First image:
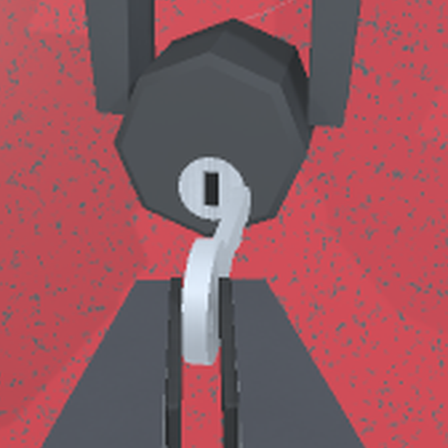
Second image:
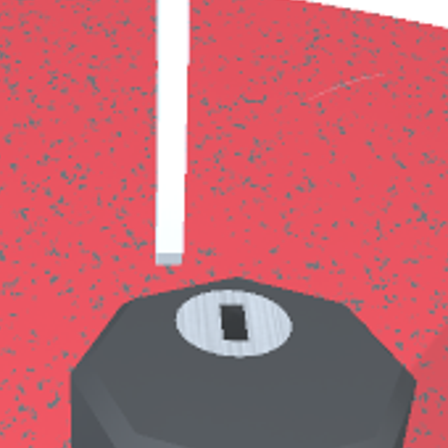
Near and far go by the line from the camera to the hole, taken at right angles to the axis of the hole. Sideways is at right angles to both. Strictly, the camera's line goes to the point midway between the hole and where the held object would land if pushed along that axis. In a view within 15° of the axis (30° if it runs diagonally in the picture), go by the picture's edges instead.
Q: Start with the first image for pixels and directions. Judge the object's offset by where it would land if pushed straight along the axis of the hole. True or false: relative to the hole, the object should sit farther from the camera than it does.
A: True

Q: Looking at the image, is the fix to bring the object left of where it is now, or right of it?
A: The fix is to bring it left.
